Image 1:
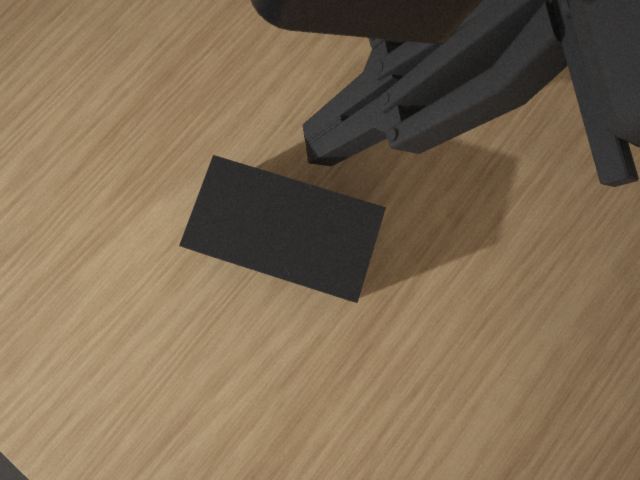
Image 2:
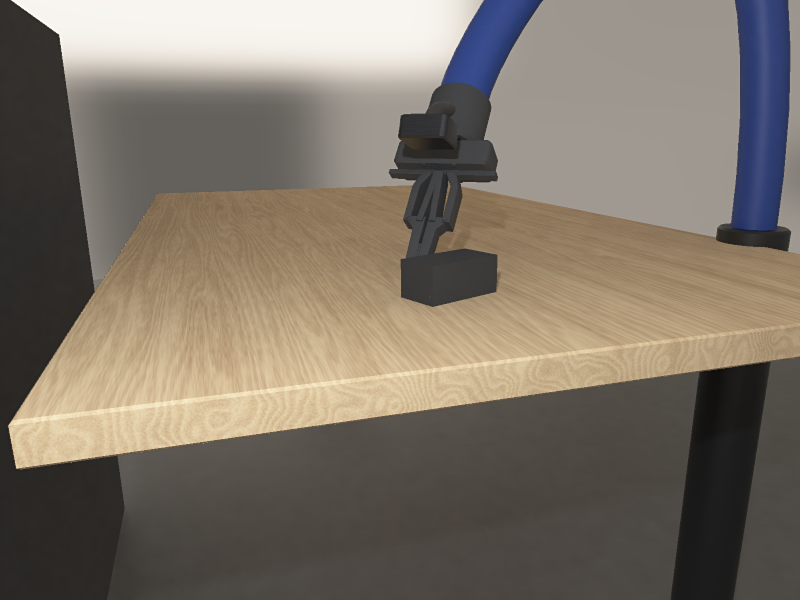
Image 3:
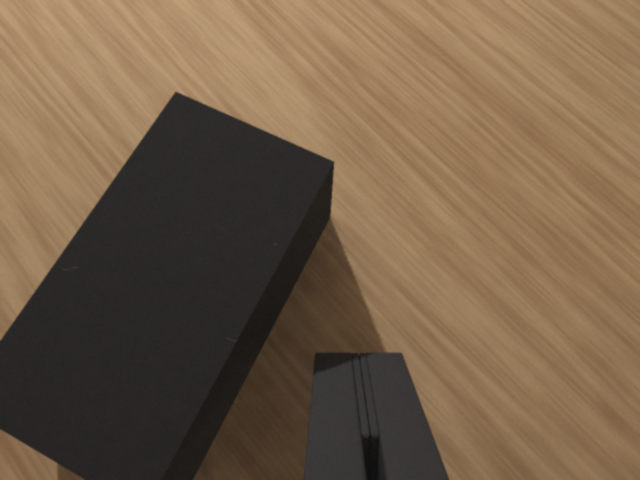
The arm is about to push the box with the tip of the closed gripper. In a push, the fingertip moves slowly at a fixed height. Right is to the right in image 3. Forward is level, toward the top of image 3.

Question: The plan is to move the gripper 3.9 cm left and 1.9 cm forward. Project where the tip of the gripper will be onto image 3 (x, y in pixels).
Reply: (209, 303)

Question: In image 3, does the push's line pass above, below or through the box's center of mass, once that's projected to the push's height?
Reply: Through it

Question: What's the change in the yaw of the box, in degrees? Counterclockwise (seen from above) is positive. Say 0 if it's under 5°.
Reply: 0

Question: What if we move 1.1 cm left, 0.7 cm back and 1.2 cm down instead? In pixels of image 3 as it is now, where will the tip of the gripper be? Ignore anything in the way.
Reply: (314, 407)
